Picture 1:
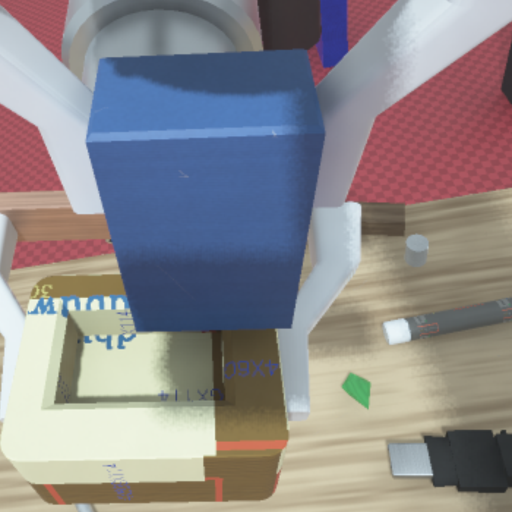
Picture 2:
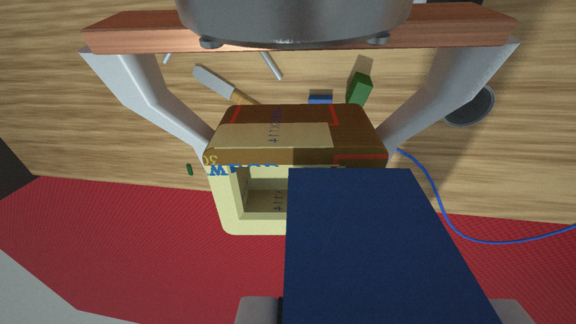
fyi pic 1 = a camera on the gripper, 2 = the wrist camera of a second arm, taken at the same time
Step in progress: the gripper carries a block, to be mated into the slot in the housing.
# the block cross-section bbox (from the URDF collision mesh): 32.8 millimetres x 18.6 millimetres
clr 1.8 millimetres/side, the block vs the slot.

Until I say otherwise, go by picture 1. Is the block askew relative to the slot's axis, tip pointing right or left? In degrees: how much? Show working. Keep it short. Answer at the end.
Tip at (212, 293)
50 mm back along its center line: (205, 130)
If it were straight, that would be at (208, 125)
The difference has a component of 4.5 px left
At about 6.31 px/mm, that's 4.5 / 6.31 = 0.7 mm
Its tail end leans asin(0.7 / 50) = 1° that way, so its tip points right
So: right, 1°

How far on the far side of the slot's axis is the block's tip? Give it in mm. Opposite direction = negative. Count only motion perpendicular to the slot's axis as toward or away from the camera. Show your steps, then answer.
Picture 1: tip at (212, 293), slot at (141, 348)
Picture 2: tip at (343, 190), slot at (290, 195)
Let g be the gap along the axis, d the offset away from picture 1's camera, and s the offset to the right in picture 1
s ≈ 17.1 mm
In picture 1 it looks 7.5 mm out along the axis: 0.46 g + 0.88 d - 0.13 s = 7.5
In picture 2 it looks -1.7 mm out along the axis: 0.7 g - 0.71 d - 0.1 s = -1.7
Solving: g = 7.3 mm, d = 7.2 mm
So: +7.2

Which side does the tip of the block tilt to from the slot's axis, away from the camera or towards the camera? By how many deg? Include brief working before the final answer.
If it were straight, the block would be seen about 31° from end-on
It's seen about 30° from end-on
Its tail end leans 31 - 30 = 1° towards the camera, so its tip points away from the camera
So: away, 1°
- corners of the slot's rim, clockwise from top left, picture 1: (66, 306), (221, 302), (225, 396), (51, 400)
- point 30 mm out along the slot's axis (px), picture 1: (124, 272)
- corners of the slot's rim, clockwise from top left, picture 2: (233, 170), (346, 169), (339, 216), (243, 216)
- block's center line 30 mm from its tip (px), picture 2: (367, 296)
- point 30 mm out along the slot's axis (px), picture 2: (289, 281)
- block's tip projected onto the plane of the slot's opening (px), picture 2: (339, 174)
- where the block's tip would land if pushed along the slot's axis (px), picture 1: (212, 309)
